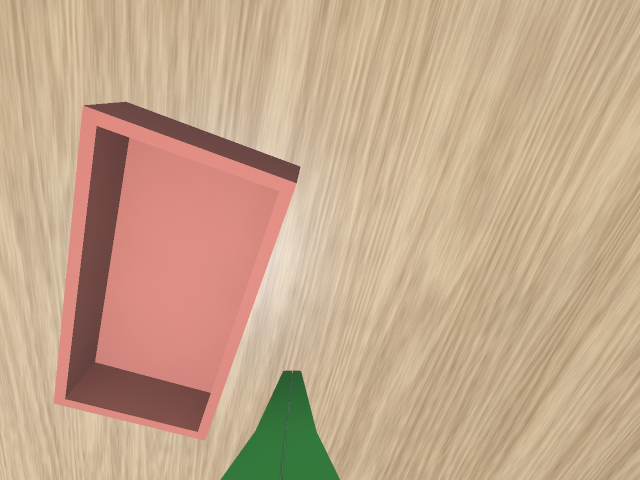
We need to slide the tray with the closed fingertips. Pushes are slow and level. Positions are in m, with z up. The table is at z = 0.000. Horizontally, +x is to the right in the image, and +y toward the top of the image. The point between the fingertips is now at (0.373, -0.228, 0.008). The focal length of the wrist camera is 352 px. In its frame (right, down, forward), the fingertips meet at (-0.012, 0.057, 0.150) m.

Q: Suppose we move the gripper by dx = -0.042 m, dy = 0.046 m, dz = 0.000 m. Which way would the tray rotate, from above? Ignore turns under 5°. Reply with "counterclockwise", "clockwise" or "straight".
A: straight
